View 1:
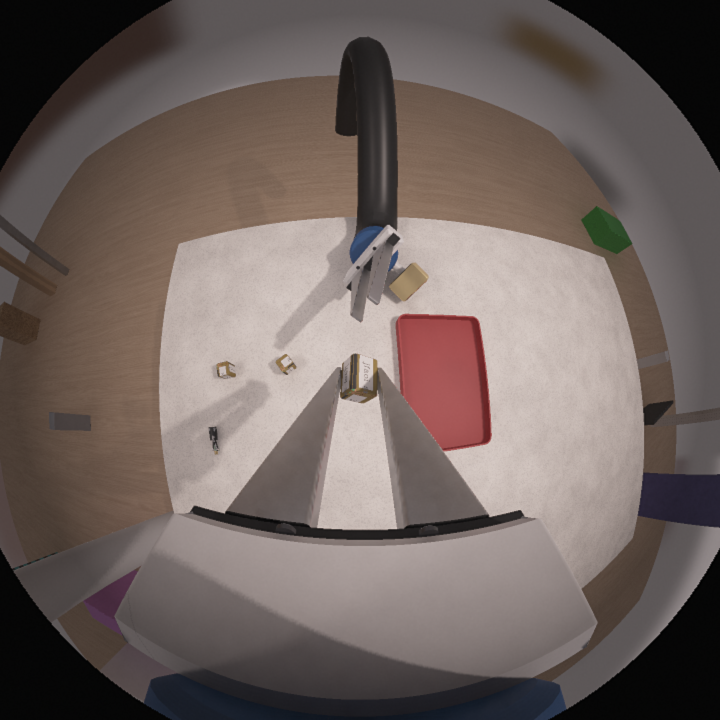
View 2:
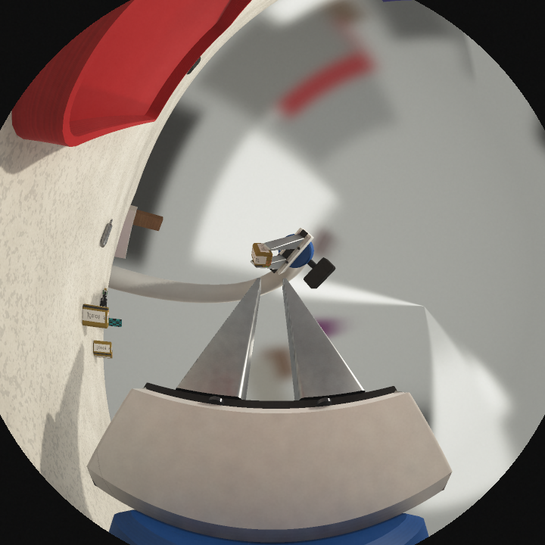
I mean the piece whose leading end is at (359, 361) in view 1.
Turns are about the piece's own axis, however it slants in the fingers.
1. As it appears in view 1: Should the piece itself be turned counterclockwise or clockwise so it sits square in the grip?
counterclockwise
